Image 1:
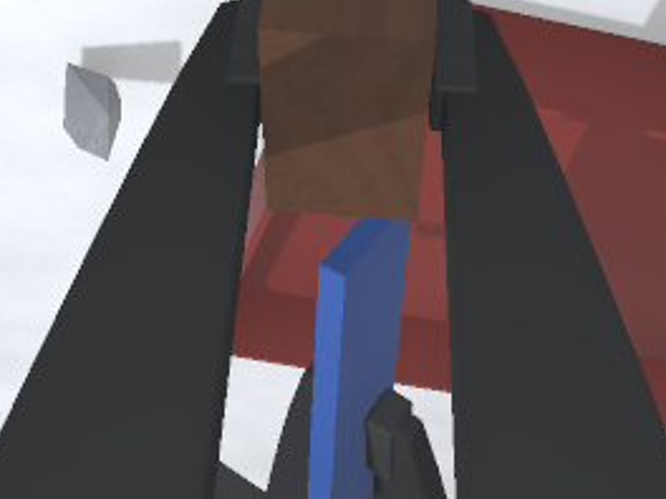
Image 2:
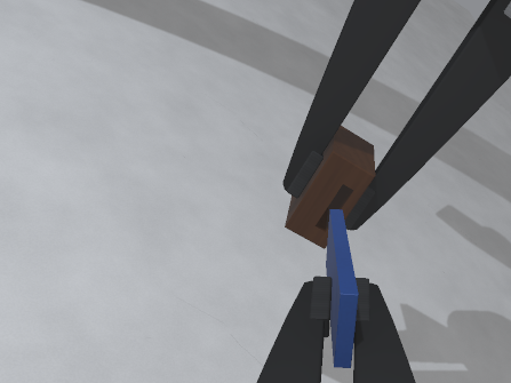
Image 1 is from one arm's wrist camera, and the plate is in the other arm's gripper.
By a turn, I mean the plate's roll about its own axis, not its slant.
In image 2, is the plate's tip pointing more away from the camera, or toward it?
away
